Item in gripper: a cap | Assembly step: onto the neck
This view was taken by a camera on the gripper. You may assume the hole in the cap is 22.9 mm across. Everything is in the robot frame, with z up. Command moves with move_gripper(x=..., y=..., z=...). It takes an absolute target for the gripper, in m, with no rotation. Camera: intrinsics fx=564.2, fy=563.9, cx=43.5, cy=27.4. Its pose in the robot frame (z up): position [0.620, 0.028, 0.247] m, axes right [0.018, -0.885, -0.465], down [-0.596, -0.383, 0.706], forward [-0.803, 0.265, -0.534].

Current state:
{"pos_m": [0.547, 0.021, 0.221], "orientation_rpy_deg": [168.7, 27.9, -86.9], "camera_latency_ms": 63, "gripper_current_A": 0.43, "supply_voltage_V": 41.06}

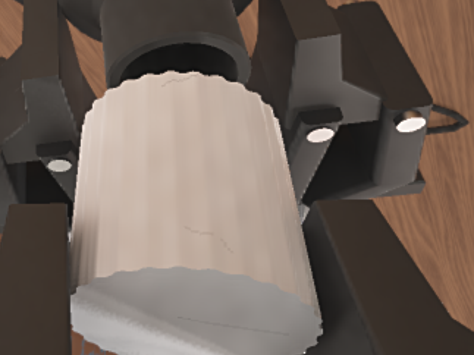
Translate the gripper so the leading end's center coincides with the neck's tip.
move_gripper(x=0.545, y=0.024, z=0.211)
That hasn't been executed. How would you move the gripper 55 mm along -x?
move_gripper(x=0.492, y=0.021, z=0.221)
